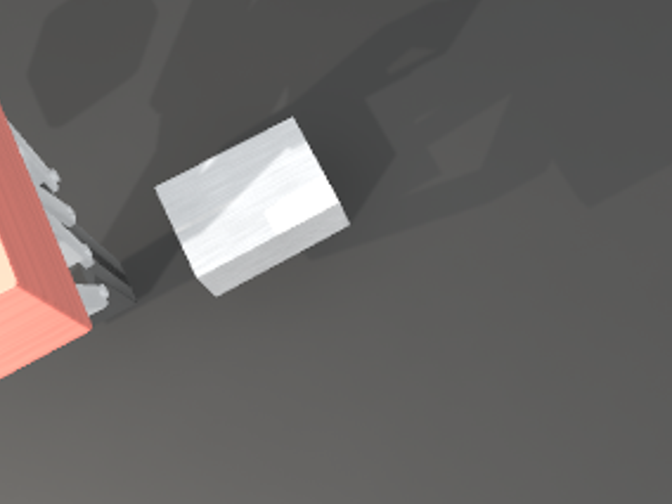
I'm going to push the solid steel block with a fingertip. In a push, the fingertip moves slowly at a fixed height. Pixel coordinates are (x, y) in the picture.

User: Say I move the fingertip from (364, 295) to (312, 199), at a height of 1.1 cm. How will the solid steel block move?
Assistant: It slides, and turns counterclockwise by about 25° (seen from above).

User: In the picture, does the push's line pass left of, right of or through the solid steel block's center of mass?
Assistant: Right of it

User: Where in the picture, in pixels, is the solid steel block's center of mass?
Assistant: (254, 206)

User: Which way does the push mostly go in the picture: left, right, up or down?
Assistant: up
